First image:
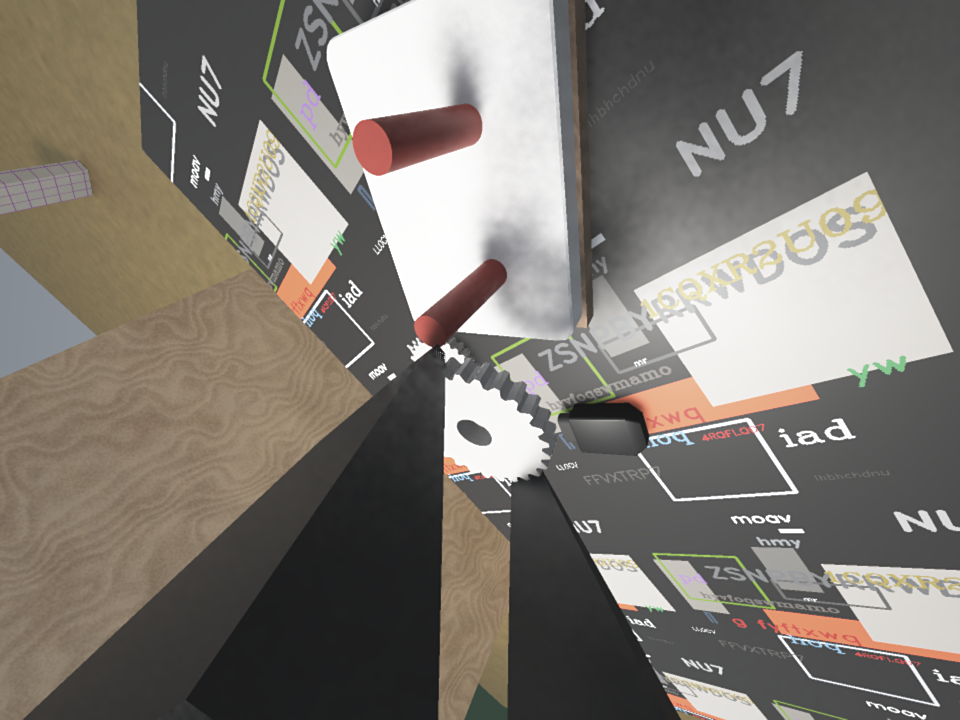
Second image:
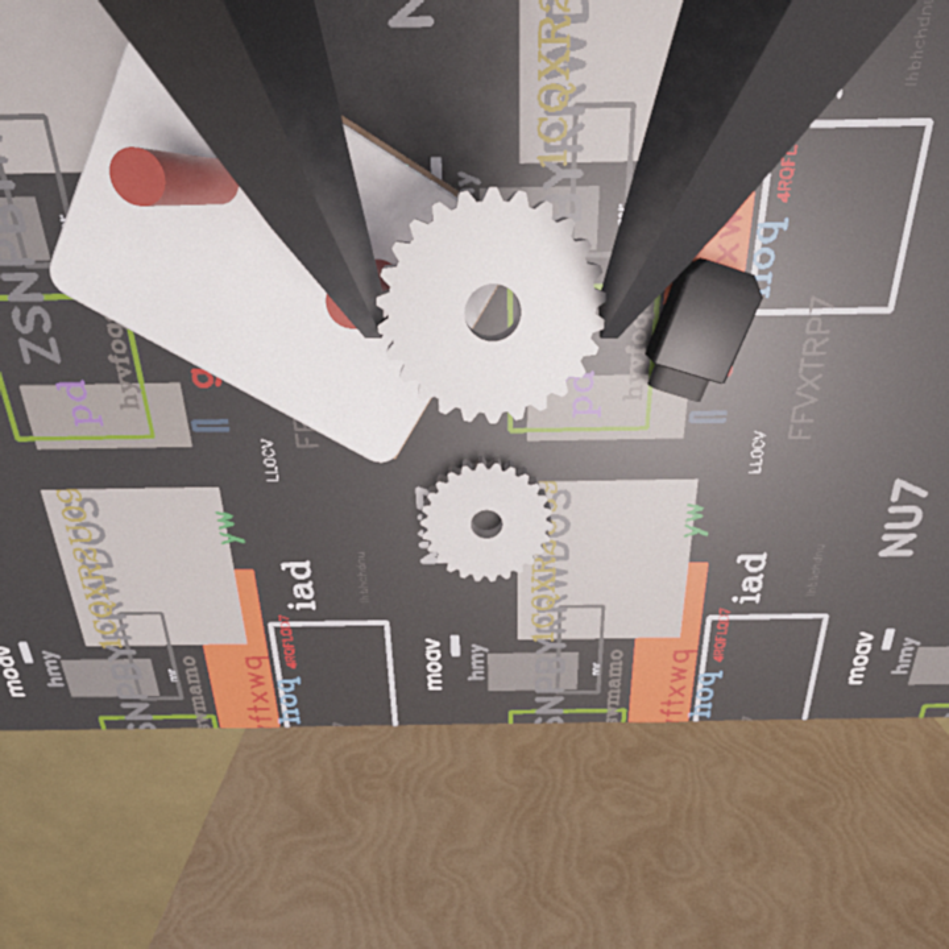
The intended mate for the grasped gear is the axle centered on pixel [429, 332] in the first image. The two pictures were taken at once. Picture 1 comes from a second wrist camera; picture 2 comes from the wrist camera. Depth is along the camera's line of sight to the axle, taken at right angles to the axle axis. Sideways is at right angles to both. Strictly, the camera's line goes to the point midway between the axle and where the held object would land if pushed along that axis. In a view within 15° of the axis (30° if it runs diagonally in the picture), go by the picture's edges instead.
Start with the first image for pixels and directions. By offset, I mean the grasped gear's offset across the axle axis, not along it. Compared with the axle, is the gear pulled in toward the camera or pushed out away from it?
Pushed out
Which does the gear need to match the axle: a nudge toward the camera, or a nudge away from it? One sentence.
It needs a nudge toward the camera.
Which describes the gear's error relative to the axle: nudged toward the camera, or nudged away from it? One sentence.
It's nudged away from the camera.
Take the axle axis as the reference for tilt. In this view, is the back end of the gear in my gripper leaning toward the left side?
No
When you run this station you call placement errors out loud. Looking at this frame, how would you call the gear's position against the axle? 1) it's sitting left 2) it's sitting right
2
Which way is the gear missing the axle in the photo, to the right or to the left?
It's missing it to the right.
